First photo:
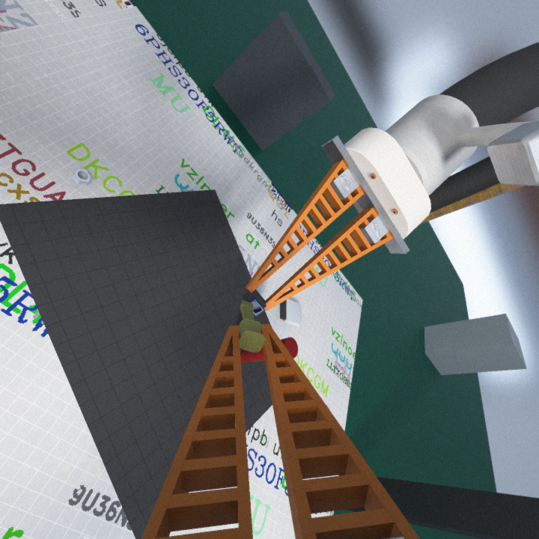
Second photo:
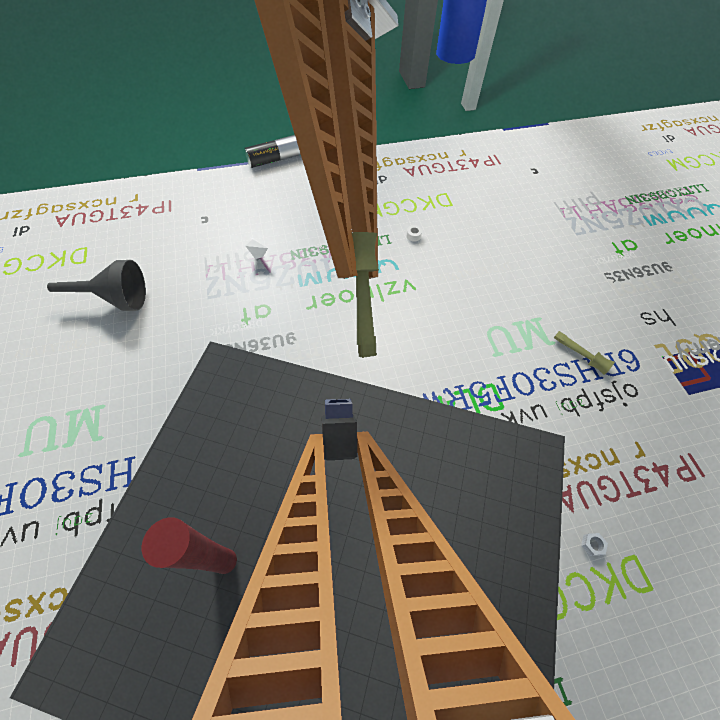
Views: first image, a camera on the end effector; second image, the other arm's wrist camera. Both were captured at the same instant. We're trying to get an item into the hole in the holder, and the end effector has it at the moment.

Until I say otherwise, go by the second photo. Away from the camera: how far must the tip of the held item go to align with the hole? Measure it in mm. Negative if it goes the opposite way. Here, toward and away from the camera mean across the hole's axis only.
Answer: -1.0

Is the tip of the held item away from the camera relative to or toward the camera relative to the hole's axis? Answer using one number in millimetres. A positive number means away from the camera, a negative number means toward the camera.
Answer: 1.0

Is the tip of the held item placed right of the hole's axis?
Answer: Yes

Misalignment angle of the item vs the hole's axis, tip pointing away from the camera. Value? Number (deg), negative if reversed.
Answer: 0

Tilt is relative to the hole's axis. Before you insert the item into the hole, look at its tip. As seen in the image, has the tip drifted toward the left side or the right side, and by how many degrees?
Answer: The right side, 2 degrees

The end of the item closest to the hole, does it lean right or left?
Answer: It leans right.

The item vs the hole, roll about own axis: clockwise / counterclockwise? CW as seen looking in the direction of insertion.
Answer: Counterclockwise
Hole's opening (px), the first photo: (255, 307)
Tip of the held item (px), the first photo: (246, 304)
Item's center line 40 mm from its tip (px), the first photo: (250, 333)
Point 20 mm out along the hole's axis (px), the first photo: (257, 319)
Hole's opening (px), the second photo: (338, 401)
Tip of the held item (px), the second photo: (366, 356)
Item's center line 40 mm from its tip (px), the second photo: (361, 257)
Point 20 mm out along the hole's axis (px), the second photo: (337, 353)
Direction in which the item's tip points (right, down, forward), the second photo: [0.06, 0.99, 0.13]
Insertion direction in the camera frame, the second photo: [0.02, 0.99, 0.13]
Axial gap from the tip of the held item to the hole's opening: 18.4 mm
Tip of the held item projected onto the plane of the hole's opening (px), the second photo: (367, 399)
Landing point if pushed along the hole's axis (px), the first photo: (245, 295)

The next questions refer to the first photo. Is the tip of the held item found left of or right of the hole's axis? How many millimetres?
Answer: Left, 6.1 mm
